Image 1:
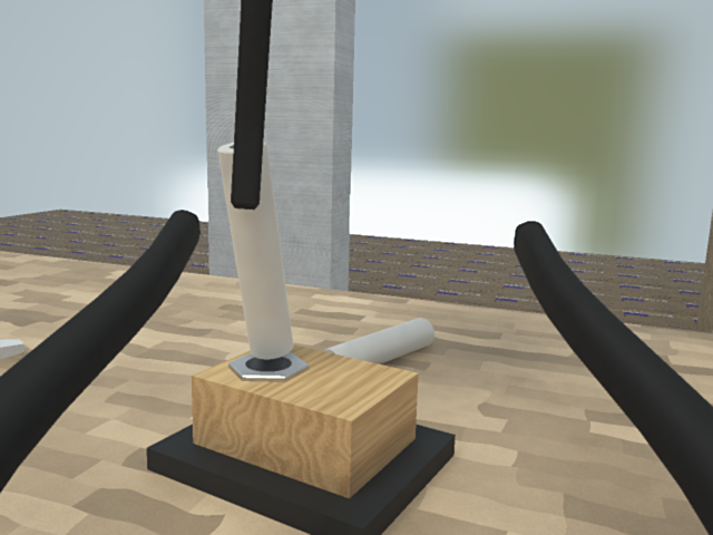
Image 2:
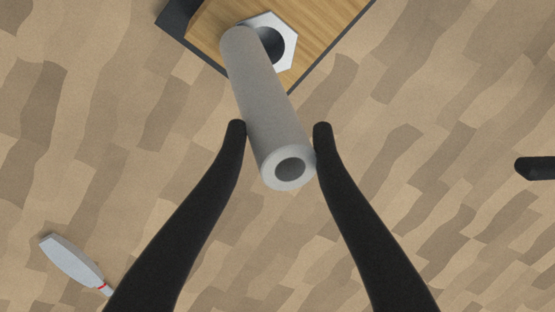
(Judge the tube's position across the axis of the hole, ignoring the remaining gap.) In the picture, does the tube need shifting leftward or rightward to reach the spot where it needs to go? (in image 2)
It needs shifting rightward.
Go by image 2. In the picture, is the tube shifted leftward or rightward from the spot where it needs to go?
It's shifted leftward.
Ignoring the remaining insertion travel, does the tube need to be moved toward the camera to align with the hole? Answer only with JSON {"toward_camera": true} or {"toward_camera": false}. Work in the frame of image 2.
{"toward_camera": false}
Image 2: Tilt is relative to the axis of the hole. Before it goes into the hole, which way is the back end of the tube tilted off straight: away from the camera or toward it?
The back end is tilted 8° away from the camera.
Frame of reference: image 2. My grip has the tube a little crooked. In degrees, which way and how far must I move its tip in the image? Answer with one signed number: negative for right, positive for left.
-10°
